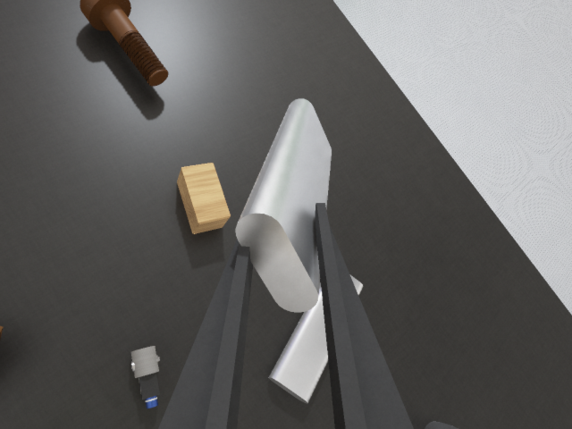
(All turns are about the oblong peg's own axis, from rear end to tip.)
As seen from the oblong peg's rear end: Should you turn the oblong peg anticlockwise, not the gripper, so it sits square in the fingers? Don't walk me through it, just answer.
No

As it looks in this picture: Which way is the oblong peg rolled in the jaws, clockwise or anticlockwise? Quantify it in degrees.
Anticlockwise, 25.4 degrees
